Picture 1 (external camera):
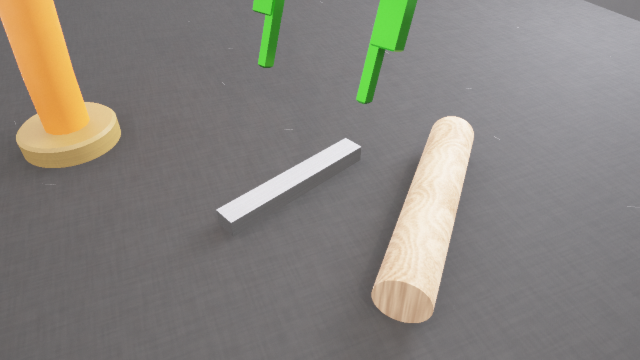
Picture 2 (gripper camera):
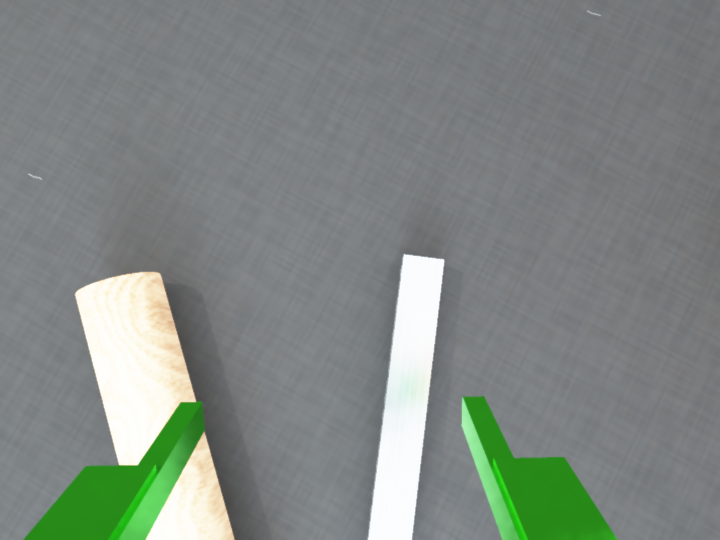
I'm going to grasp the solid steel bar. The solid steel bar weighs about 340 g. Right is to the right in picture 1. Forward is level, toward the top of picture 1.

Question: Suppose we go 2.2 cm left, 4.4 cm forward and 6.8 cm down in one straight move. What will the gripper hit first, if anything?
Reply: Nothing
